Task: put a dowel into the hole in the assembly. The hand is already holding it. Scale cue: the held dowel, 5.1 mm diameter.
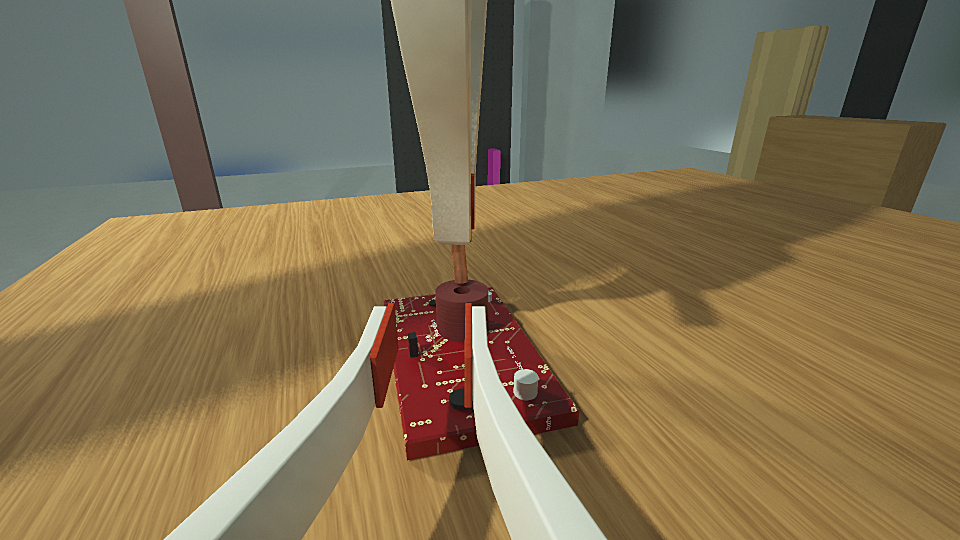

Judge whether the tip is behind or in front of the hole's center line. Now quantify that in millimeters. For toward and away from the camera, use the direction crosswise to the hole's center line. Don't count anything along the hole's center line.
5.1 mm behind
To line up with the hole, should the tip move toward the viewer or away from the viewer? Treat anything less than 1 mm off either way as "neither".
Toward
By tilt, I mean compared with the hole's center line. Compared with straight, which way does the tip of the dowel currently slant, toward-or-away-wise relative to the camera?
Toward the camera
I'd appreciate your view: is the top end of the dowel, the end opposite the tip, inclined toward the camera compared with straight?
No
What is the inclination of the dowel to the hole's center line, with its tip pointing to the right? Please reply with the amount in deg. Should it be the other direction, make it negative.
4
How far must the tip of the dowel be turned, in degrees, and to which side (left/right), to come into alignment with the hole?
4 degrees, left
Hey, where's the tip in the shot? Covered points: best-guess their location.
x=461, y=283
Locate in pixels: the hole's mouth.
x=462, y=290
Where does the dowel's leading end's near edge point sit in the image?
x=461, y=284
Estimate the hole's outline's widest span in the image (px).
17
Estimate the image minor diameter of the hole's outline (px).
7
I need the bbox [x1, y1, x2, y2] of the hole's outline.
[453, 286, 470, 293]
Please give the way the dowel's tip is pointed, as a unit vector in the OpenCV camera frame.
[0.08, 0.96, 0.28]
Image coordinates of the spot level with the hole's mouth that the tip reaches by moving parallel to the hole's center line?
x=461, y=284
